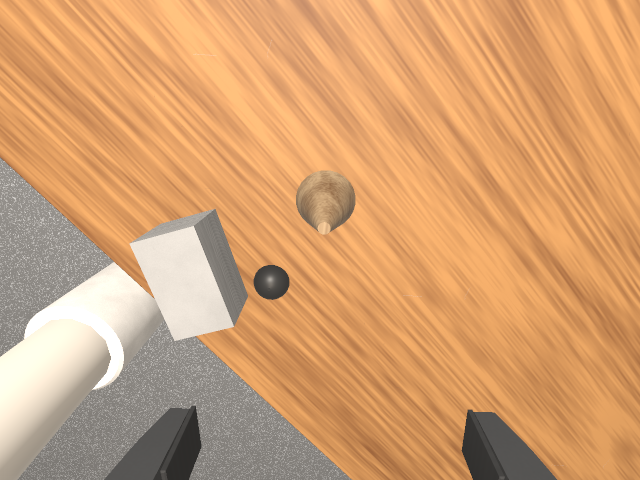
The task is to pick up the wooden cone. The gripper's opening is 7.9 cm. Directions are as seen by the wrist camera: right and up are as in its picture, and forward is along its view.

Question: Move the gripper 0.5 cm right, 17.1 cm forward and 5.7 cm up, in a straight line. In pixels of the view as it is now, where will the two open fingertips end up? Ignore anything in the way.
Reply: (278, 238) and (382, 238)

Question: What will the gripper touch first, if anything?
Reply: Nothing

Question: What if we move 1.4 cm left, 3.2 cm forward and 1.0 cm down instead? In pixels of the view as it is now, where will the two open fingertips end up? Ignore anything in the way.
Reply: (190, 411) and (395, 413)

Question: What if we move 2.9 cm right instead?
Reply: (296, 426) and (563, 429)

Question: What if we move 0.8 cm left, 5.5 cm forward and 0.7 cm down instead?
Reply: (221, 379) and (398, 381)

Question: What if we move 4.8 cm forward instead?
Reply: (235, 370) and (420, 371)

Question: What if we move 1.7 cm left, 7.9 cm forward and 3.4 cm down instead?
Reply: (216, 415) and (370, 417)

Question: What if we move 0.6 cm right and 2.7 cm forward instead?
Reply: (237, 389) and (450, 392)

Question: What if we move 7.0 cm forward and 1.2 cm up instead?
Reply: (245, 329) and (407, 330)
